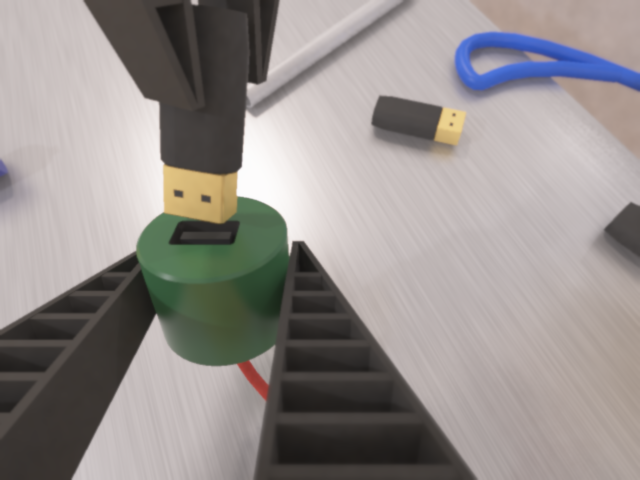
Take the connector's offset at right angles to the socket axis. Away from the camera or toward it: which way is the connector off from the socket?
away
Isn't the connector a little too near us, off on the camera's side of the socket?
No
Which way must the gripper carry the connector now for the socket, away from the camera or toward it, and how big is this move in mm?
Toward the camera, 1.8 mm.
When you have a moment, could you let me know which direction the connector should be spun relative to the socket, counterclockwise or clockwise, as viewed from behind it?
Counterclockwise
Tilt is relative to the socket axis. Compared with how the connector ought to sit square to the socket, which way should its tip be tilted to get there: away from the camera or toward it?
Away from the camera
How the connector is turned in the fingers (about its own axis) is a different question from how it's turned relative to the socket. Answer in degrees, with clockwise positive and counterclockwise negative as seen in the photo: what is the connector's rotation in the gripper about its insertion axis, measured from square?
-21°
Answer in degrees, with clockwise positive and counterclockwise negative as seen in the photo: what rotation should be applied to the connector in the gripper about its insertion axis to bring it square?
+21°
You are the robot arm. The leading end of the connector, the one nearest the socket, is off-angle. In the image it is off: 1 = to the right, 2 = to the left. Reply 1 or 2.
2
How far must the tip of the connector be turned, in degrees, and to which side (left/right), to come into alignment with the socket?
11 degrees, right
